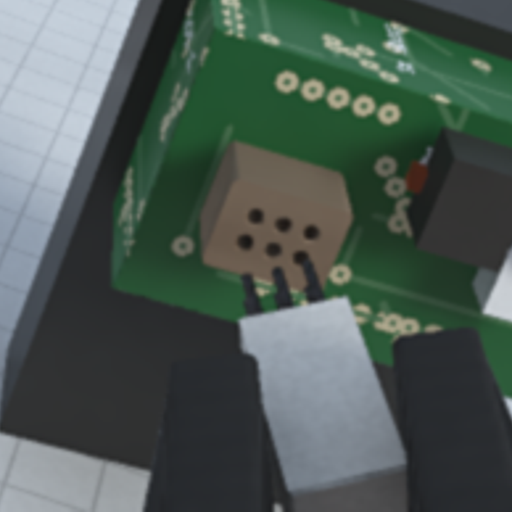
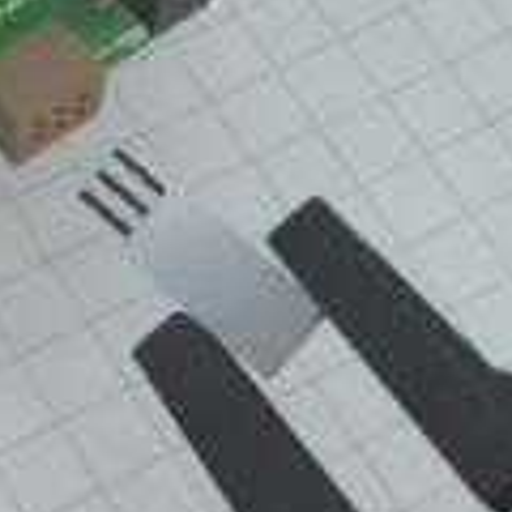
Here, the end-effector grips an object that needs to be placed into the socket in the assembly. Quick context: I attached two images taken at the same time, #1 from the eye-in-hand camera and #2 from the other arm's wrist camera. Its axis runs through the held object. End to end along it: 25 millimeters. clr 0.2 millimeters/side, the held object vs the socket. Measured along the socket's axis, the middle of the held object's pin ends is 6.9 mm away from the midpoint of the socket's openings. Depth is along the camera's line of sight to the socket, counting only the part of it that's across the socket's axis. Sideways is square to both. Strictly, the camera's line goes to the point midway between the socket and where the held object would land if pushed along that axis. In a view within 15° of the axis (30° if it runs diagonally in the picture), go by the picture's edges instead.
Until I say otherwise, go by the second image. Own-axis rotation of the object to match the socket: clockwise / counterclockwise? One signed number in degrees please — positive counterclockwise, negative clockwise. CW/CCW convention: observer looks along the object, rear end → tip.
-26

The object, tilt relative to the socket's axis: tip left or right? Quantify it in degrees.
left, 7°

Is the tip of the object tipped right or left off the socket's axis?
left

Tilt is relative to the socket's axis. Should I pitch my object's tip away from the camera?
Yes.

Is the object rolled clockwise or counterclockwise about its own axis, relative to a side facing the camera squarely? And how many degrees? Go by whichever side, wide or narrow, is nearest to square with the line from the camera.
Hard to tell from this view: probably between 17° clockwise and 15° counterclockwise. I'd look again from closer, or from another side.

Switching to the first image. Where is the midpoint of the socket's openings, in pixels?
(277, 238)

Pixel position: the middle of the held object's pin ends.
(278, 283)

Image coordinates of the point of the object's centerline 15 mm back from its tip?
(318, 409)

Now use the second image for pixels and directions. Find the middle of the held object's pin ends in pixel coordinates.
(100, 173)

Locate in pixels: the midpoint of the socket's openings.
(59, 119)

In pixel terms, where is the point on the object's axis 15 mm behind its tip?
(216, 274)

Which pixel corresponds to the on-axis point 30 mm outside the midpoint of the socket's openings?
(256, 340)

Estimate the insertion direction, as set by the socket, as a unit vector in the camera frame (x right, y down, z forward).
[-0.60, -0.74, 0.32]

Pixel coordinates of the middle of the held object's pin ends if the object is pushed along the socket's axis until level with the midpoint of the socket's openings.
(56, 123)

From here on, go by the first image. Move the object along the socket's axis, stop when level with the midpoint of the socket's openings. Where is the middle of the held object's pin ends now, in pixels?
(272, 242)

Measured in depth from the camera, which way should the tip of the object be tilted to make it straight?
Away from the camera

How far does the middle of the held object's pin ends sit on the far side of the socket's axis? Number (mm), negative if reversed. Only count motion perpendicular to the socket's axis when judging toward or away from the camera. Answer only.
0
